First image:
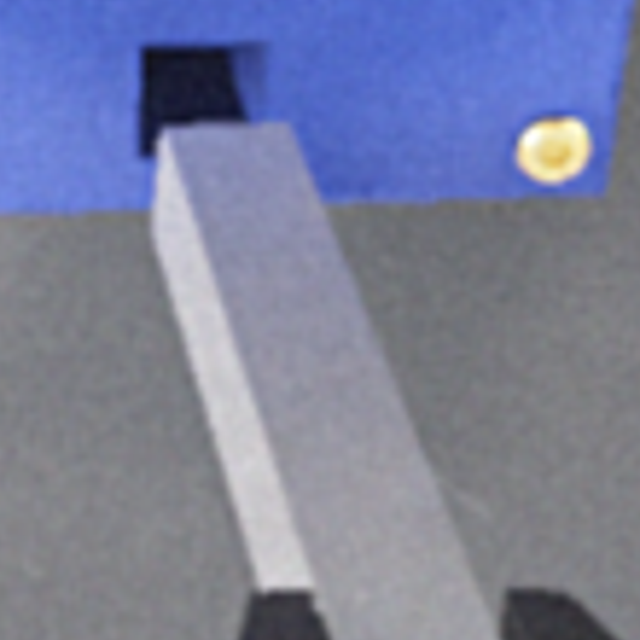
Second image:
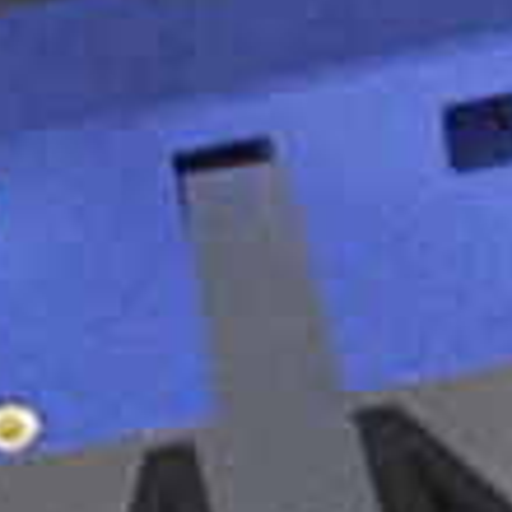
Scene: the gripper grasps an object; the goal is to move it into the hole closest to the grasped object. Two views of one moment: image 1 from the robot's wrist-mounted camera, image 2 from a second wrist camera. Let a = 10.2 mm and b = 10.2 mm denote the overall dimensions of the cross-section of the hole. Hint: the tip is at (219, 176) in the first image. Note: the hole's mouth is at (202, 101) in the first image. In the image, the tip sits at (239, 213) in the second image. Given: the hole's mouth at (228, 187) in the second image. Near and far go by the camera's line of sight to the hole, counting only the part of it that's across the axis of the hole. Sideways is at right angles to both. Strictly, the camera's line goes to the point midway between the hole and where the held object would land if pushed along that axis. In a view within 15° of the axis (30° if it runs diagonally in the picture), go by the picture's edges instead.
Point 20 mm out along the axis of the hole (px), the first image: (243, 228)
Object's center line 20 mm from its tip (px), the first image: (279, 345)
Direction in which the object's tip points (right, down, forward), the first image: [-0.09, -0.58, 0.81]
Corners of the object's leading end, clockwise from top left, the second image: (182, 176), (280, 159), (295, 250), (198, 265)
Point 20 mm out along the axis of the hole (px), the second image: (260, 282)
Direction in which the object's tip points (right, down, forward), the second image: [0.12, -0.30, 0.95]
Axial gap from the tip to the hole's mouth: 9 mm
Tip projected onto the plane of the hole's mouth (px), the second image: (225, 172)
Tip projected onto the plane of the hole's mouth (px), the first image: (201, 121)
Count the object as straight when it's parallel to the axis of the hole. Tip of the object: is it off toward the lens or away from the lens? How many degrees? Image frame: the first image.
Toward the lens, 8°
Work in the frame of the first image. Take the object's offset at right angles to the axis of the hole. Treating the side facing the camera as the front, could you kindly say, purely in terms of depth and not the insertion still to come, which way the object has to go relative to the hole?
Toward the front
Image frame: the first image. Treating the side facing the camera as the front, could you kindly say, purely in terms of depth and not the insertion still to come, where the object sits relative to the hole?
Behind it
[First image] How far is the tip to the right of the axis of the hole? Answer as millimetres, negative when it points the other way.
-1
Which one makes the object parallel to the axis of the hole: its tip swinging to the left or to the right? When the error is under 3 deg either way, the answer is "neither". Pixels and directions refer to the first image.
neither
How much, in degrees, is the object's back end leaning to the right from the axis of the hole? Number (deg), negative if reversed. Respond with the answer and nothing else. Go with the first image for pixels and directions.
1
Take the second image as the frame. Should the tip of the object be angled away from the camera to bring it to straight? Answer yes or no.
no
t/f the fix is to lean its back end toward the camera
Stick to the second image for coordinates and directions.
false
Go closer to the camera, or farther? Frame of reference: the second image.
Farther.
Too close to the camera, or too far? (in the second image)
Too close.
